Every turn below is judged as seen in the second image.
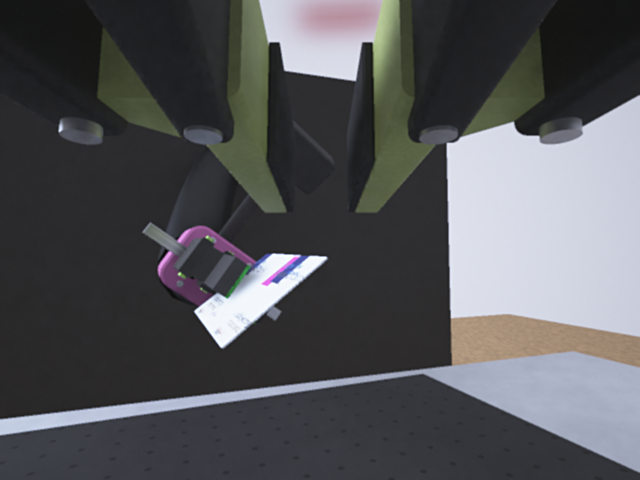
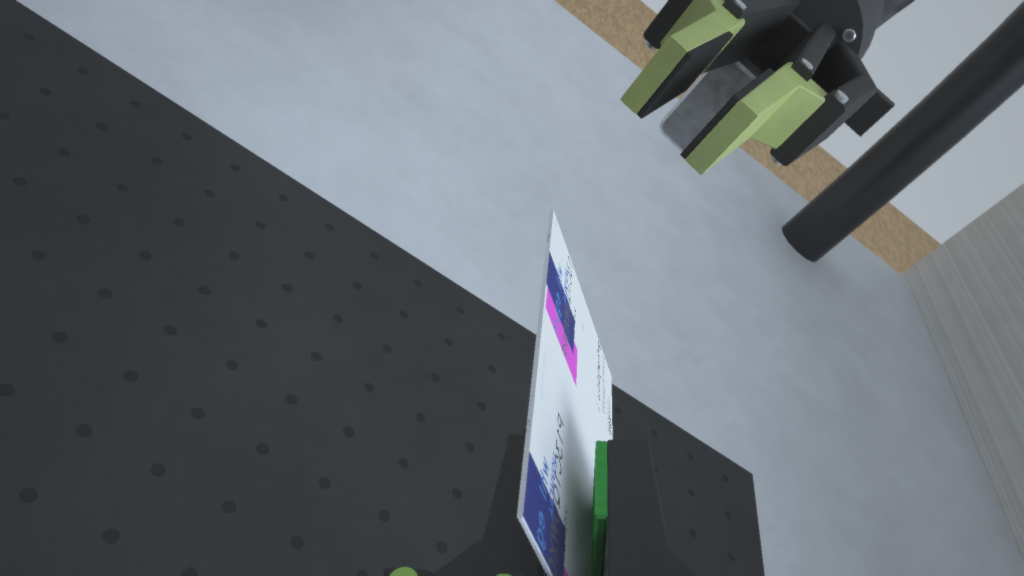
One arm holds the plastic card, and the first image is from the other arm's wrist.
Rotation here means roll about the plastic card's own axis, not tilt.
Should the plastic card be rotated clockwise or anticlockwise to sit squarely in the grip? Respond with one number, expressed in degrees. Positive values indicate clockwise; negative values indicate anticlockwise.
17
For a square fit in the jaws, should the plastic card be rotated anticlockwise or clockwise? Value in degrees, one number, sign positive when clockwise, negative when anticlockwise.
17
